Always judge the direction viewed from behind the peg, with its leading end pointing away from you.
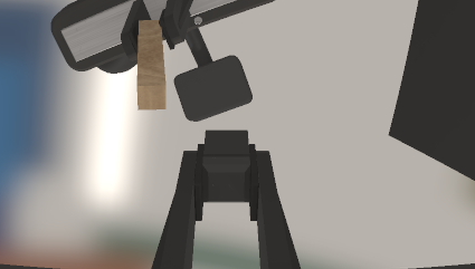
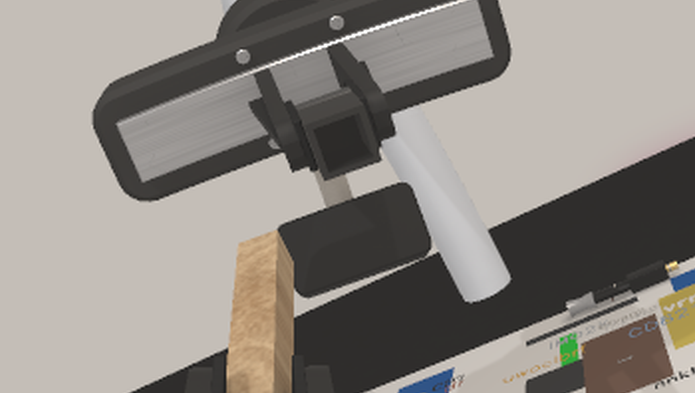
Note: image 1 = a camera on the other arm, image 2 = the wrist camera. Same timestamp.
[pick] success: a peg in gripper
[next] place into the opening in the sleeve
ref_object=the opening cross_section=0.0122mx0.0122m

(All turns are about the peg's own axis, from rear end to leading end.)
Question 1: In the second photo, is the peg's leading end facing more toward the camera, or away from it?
away
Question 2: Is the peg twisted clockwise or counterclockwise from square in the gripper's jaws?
counterclockwise
